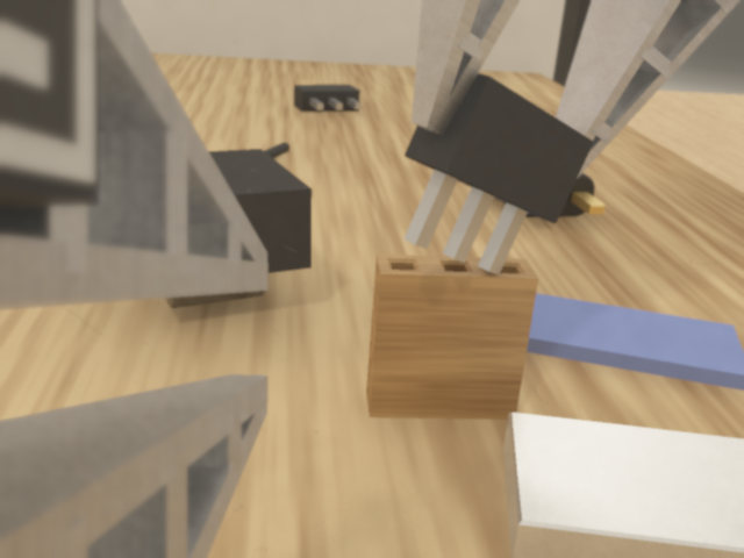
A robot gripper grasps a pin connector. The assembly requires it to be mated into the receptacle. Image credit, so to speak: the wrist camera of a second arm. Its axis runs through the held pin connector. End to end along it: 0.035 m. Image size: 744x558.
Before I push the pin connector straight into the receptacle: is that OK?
Not yet. Tilt the pin connector's upper end 17 degrees left and 18 degrees closer to the camera, pivoting on its lower end. Turn it 32 degrees clockwise, as seen from its upper end. Move the pin connector 1 mm right and 10 mm farther from the camera. Then guide it straight in.
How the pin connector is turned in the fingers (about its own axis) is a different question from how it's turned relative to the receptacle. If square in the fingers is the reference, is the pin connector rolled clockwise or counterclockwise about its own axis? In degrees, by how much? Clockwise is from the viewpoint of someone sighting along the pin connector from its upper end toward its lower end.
0 degrees
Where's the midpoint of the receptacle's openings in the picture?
[456, 266]
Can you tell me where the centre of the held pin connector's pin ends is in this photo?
[453, 257]
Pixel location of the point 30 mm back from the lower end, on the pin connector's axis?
[513, 125]
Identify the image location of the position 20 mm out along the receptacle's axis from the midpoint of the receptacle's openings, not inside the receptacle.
[466, 180]
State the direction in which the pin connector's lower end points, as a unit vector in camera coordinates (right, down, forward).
[-0.40, 0.91, 0.13]
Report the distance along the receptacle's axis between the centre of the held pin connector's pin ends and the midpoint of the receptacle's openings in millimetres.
6 mm
